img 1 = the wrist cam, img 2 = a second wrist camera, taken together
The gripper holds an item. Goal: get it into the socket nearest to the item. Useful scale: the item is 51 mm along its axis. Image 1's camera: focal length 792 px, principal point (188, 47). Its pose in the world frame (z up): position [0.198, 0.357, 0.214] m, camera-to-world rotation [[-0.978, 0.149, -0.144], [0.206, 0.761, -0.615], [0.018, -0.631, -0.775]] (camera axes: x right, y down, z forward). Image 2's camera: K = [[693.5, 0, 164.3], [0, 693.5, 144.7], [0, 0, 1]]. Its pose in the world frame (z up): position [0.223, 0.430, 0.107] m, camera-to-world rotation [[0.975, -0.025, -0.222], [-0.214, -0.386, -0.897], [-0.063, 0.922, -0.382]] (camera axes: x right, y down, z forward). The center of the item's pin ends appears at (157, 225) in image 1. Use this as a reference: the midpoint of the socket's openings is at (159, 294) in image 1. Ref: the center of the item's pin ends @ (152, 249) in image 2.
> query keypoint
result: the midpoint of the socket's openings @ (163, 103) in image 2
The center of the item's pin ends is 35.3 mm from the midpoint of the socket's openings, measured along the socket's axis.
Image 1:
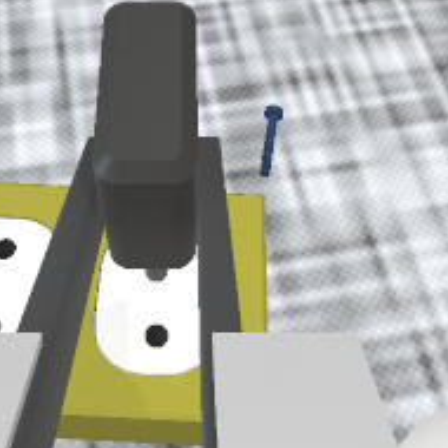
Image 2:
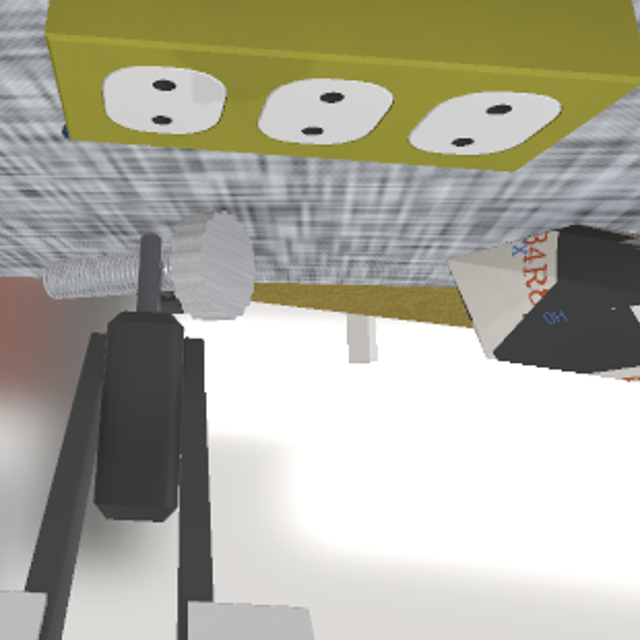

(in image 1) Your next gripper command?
Turn the item 2 degrees clockwise, as seen from its back end. Then guide it straight in.
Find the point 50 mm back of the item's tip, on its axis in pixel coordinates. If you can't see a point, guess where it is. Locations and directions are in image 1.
(147, 81)
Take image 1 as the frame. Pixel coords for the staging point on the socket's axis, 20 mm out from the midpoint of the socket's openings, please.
(158, 258)
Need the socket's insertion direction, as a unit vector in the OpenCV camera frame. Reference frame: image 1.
[-0.02, 0.63, 0.78]
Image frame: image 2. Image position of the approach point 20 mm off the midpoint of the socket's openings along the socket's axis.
(157, 183)
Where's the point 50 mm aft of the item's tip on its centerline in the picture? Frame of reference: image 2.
(138, 506)
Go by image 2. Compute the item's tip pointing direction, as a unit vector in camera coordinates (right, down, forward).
[0.05, -0.91, 0.41]
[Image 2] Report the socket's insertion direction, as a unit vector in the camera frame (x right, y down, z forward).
[0.06, -0.92, 0.38]
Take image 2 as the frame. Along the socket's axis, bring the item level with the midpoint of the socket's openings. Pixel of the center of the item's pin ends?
(162, 103)
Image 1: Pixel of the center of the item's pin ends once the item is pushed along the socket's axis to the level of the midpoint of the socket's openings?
(159, 294)
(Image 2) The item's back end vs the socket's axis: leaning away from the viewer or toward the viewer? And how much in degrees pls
toward, 2 degrees
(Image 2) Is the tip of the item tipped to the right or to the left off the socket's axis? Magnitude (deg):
left, 1 degree
